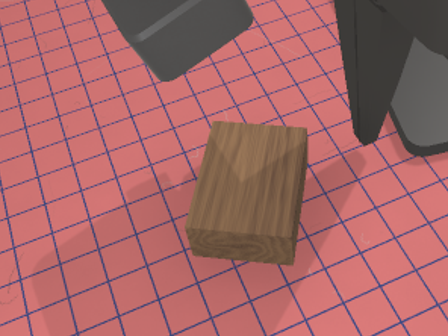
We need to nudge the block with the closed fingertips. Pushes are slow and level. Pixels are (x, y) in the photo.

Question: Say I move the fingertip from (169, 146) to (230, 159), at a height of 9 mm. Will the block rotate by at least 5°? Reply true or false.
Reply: true
